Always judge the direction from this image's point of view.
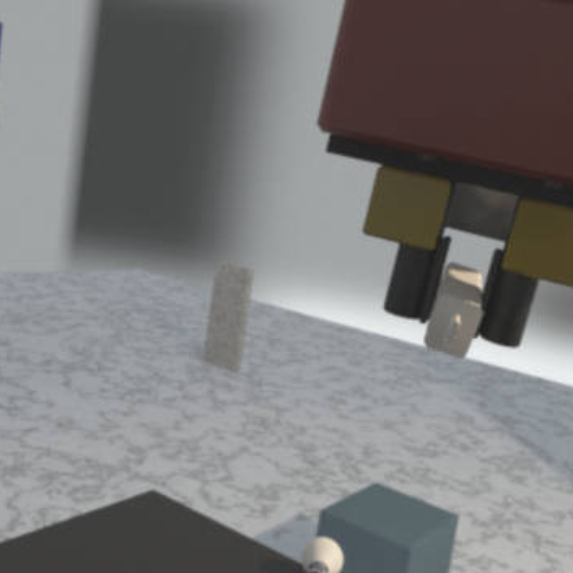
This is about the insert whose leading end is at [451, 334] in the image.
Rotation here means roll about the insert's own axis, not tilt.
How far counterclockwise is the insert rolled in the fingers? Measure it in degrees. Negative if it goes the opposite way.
-5
